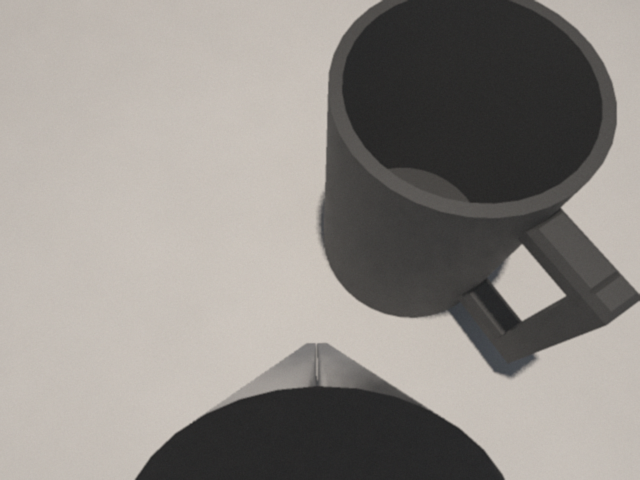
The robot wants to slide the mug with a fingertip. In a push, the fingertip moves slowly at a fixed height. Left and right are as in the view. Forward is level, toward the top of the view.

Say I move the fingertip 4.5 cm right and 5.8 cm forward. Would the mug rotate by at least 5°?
No.

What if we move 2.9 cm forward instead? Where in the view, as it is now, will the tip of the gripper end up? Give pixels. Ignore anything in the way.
(317, 249)

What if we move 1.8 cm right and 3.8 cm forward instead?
(377, 221)

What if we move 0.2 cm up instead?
(316, 351)
